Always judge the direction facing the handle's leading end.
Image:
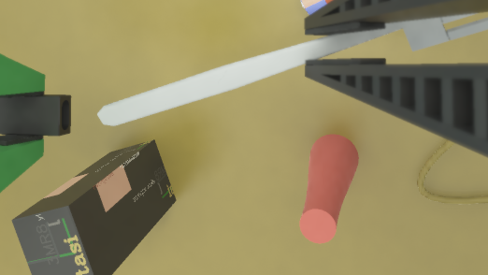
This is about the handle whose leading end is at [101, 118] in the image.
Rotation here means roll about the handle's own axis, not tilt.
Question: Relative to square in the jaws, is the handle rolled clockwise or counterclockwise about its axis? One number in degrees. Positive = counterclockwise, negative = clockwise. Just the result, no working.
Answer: -29
